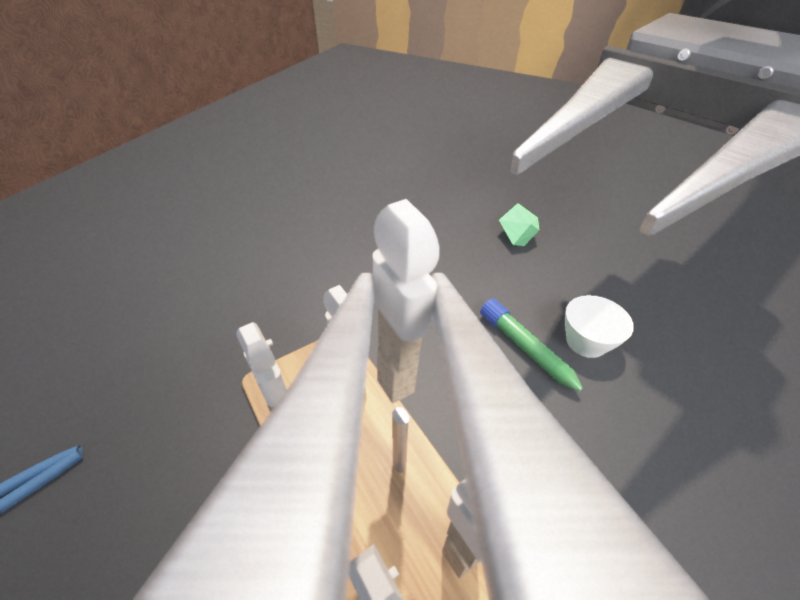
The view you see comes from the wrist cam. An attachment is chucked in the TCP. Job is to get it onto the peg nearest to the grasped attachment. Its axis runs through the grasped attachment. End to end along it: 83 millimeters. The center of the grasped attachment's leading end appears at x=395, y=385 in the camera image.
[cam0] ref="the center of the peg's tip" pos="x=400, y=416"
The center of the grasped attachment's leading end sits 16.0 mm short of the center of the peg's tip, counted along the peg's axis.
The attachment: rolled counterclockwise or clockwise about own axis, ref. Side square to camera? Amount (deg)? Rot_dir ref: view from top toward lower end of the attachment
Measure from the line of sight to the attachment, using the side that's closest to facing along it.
counterclockwise, 35°
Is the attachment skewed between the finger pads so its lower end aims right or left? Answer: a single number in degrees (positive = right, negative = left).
-2
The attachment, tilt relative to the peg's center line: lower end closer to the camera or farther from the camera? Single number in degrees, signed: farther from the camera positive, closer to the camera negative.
1
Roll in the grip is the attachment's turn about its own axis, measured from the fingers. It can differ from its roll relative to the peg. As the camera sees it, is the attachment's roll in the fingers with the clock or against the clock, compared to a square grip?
against the clock
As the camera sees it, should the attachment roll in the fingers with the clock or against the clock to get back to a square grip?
with the clock
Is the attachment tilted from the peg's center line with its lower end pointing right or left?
left
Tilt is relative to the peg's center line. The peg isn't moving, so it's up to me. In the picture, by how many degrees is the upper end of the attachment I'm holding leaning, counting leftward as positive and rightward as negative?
-2°
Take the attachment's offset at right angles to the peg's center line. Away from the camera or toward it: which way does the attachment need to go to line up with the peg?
toward
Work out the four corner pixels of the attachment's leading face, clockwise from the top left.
x=376, y=379, x=398, y=368, x=415, y=392, x=392, y=404
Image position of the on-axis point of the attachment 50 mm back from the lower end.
x=401, y=301
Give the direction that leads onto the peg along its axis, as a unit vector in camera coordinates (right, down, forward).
[0.01, 0.69, 0.73]
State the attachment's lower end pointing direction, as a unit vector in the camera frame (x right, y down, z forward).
[-0.03, 0.67, 0.74]
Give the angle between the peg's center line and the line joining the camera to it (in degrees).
28°
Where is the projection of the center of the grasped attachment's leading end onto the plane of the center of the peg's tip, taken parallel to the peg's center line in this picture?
x=395, y=406
